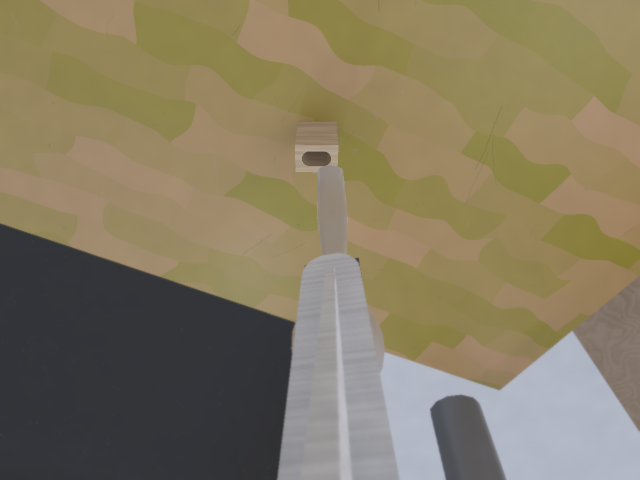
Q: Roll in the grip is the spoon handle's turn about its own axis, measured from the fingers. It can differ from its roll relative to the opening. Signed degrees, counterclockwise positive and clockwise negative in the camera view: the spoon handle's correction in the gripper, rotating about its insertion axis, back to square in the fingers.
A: 12°

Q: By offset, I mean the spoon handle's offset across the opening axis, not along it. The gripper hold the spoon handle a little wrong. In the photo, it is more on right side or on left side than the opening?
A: Right side

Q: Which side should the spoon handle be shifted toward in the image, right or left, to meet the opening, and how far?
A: Left, 7.3 mm
